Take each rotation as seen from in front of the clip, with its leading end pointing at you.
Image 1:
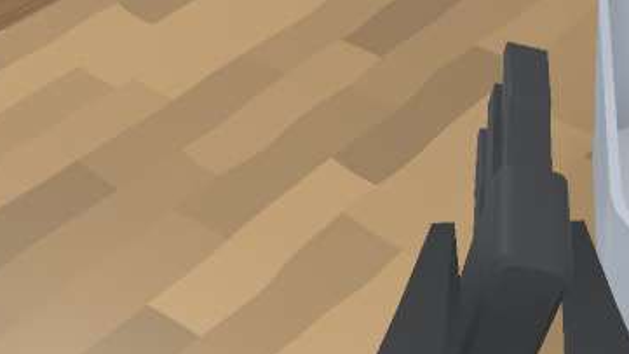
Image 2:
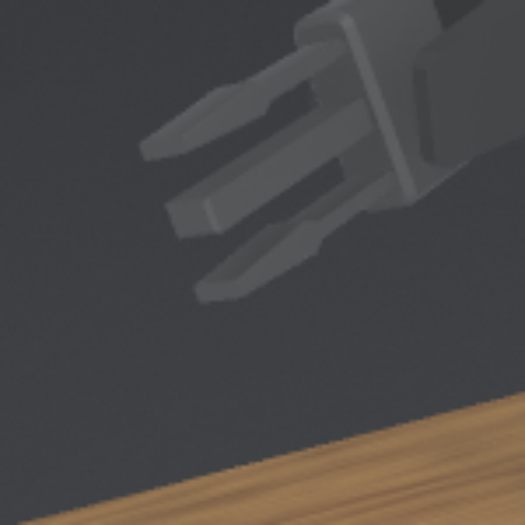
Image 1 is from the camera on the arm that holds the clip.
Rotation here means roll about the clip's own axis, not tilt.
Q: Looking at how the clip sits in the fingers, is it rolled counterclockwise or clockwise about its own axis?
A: Counterclockwise
